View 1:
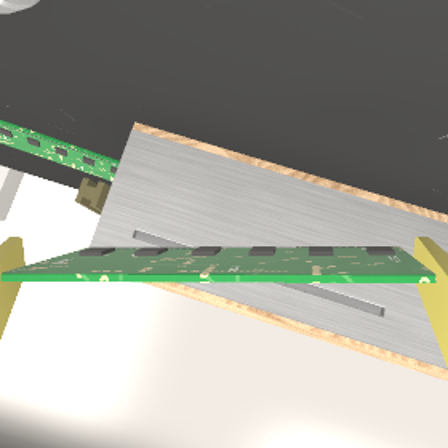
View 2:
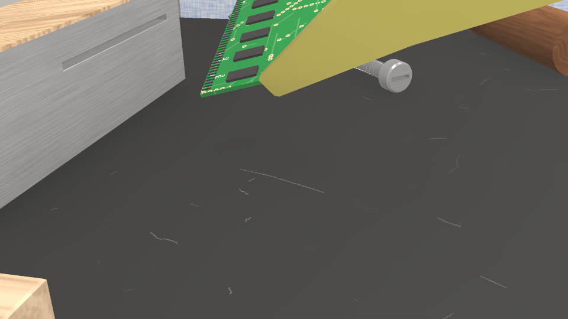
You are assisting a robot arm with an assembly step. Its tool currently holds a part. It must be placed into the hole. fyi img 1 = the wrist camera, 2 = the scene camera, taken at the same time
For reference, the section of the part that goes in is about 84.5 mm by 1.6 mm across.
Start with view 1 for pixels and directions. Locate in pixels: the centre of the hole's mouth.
(256, 271)

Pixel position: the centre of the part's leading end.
(238, 249)

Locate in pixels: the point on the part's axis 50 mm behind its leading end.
(210, 275)

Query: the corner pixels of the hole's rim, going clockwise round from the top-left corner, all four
(137, 229), (382, 306), (380, 315), (134, 238)

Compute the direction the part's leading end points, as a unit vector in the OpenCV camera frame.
[0.15, 0.10, 0.98]

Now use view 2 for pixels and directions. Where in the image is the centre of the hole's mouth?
(122, 38)

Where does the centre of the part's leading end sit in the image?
(223, 37)

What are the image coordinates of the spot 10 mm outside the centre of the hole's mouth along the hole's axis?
(143, 39)

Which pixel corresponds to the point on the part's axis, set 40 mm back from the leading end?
(316, 13)

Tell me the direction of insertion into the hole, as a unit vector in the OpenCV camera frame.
[-0.96, -0.08, 0.28]

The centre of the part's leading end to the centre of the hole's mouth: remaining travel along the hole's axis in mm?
42.5 mm

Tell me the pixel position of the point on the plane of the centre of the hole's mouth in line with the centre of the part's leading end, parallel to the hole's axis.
(130, 33)

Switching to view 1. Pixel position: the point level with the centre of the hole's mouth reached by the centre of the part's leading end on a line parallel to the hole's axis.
(235, 265)

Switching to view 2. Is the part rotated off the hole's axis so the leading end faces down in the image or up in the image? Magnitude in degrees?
down, 15 degrees

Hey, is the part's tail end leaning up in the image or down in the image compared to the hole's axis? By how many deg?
up, 15 degrees

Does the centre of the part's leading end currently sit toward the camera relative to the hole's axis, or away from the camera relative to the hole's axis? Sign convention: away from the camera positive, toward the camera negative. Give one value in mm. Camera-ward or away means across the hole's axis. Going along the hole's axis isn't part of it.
7.0

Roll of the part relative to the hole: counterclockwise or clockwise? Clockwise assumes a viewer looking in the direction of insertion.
counterclockwise

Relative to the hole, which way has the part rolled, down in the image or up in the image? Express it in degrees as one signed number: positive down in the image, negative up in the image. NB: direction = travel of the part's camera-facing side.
17

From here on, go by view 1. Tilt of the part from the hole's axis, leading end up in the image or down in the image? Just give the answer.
up

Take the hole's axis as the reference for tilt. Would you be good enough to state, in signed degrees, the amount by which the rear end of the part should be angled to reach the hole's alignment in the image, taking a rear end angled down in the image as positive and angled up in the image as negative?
-13°
